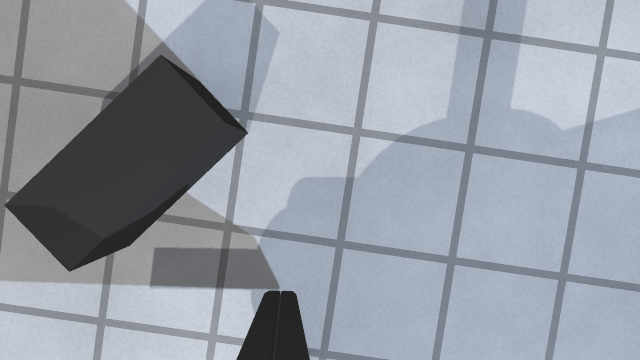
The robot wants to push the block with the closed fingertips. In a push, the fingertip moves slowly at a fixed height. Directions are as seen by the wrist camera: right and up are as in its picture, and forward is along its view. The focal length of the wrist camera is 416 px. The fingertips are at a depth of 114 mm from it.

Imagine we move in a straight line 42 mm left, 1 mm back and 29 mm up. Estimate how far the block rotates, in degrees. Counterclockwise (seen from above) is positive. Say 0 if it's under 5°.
-31

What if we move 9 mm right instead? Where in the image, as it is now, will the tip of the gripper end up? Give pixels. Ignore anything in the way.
(315, 298)

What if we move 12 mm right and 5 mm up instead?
(326, 278)
